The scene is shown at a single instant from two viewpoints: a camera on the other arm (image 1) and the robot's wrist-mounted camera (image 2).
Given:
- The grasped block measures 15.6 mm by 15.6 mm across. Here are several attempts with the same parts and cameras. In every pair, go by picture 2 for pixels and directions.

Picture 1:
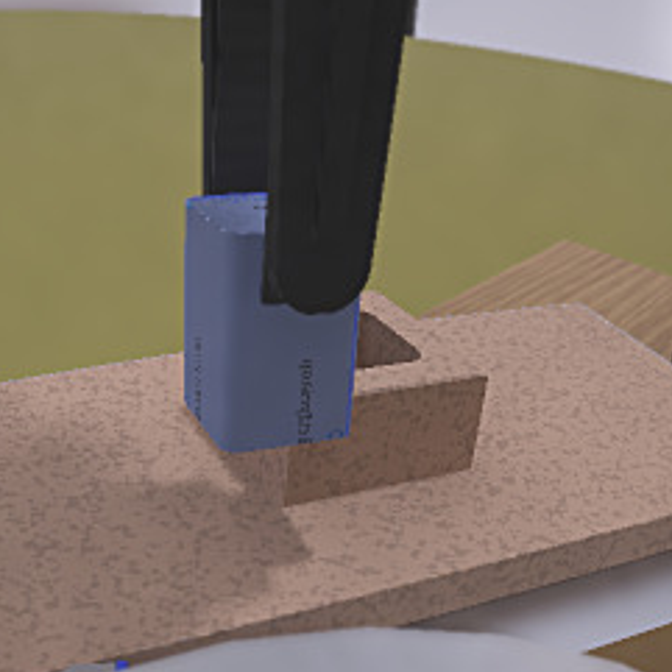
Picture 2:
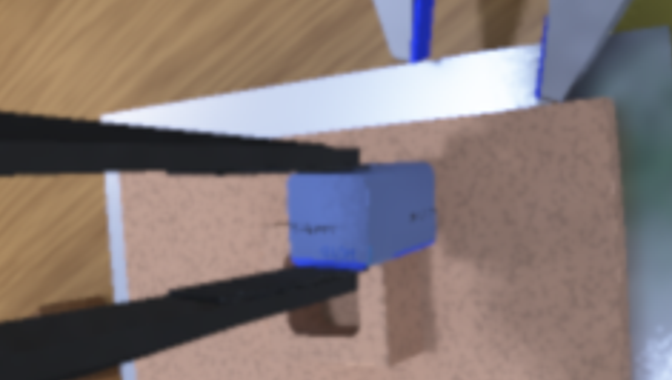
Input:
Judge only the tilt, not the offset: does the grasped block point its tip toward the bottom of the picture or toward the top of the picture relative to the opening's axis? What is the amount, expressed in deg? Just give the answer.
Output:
4° up
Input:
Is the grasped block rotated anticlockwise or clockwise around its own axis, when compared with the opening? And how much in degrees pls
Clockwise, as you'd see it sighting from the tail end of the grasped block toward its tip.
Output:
4° clockwise
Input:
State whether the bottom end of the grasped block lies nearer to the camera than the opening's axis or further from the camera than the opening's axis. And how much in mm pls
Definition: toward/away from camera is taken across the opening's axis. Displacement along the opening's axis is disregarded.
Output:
21.6 mm nearer
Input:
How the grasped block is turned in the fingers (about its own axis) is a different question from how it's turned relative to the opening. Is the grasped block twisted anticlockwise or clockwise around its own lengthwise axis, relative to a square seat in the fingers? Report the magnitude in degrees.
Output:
1° anticlockwise
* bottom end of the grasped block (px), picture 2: x=398, y=203
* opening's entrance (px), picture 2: x=321, y=294
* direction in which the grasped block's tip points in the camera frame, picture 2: [0.56, -0.06, 0.83]

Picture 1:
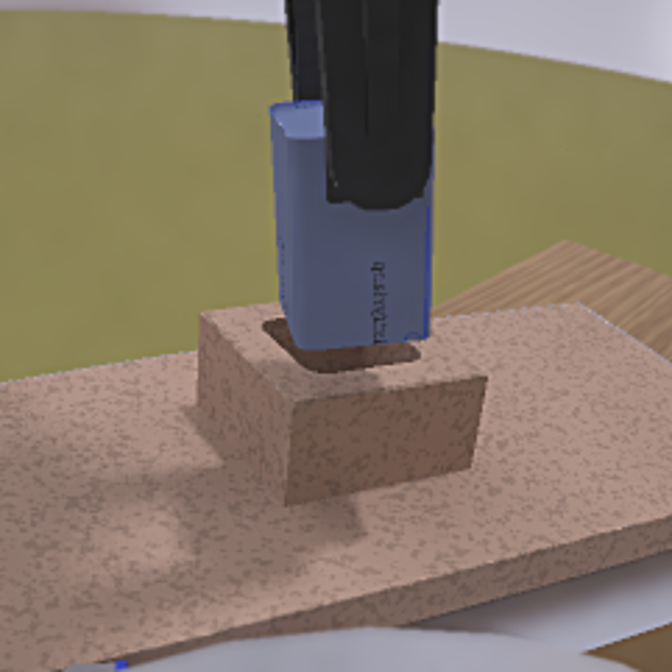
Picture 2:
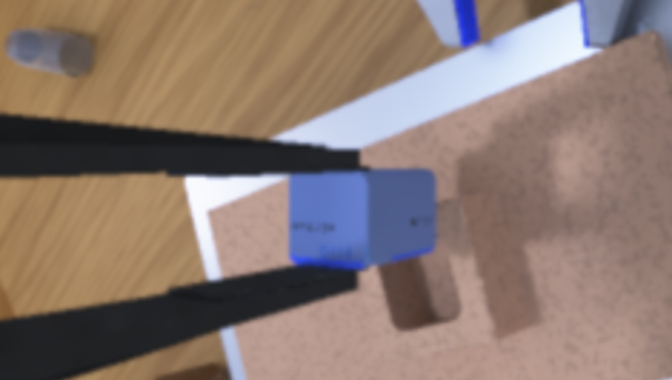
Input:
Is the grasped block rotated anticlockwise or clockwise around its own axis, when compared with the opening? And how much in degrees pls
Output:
18° clockwise
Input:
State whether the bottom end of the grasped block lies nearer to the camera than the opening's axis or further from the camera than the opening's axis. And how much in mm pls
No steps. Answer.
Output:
6.3 mm nearer
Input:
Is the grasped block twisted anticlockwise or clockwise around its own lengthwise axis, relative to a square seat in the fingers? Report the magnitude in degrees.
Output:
0°
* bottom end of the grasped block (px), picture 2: x=398, y=210
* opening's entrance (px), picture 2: x=417, y=284
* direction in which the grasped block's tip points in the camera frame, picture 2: [0.57, 0.00, 0.82]
